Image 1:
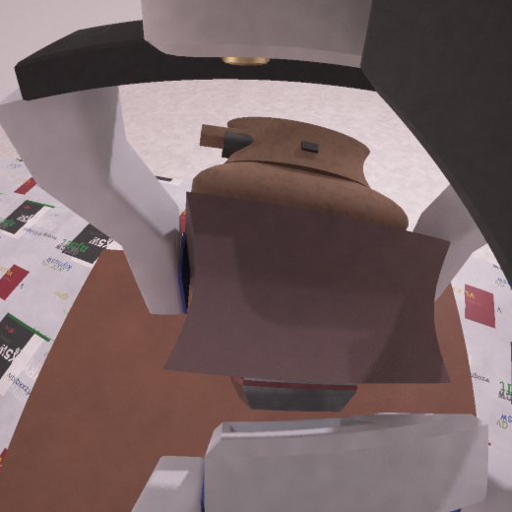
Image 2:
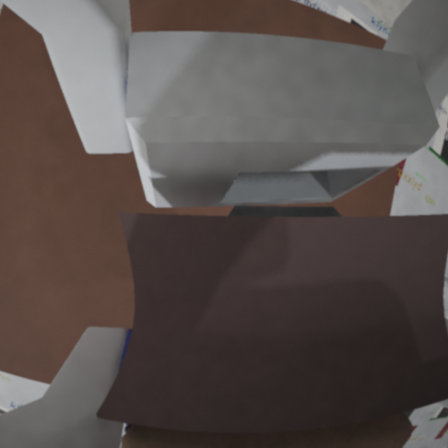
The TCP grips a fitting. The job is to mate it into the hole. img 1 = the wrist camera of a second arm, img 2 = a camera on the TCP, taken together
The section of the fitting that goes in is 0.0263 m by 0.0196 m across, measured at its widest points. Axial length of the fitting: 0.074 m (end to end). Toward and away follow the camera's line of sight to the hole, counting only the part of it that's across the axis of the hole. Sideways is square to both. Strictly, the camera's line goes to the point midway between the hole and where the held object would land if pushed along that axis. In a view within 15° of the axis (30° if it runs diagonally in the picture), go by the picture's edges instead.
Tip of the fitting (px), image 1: (287, 405)
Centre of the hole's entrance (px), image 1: (294, 424)
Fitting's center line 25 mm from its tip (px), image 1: (296, 303)
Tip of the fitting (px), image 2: (278, 218)
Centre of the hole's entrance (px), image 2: (296, 188)
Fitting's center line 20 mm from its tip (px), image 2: (279, 308)
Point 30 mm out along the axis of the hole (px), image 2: (306, 342)
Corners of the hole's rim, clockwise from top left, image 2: (241, 173), (378, 170), (331, 198), (222, 202)
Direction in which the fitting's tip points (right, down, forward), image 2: [0.08, -0.89, 0.45]
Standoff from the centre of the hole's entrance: 4 mm
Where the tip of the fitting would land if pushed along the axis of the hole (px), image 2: (276, 201)
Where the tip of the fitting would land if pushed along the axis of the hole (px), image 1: (287, 421)
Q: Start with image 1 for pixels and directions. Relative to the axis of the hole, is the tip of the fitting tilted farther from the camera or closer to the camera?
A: Farther
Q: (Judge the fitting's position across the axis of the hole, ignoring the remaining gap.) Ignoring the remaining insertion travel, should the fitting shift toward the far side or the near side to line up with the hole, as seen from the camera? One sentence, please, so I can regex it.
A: It should shift toward the near side.
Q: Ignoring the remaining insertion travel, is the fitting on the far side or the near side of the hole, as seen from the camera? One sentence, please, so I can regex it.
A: It is on the far side.
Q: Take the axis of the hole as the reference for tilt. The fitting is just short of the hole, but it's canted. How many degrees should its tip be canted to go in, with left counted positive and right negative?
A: -7°
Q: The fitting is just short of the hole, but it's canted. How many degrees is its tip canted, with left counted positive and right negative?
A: +7°
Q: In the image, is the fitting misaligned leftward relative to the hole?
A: Yes
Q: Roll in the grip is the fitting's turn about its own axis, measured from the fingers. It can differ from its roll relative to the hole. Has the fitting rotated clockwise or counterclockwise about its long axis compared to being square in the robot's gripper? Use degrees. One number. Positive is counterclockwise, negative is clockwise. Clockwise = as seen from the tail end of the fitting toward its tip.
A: +7
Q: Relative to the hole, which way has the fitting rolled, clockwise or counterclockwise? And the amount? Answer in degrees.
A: 7 degrees counterclockwise
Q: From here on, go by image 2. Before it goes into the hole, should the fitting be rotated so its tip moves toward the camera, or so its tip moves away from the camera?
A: It should be rotated so its tip moves toward the camera.
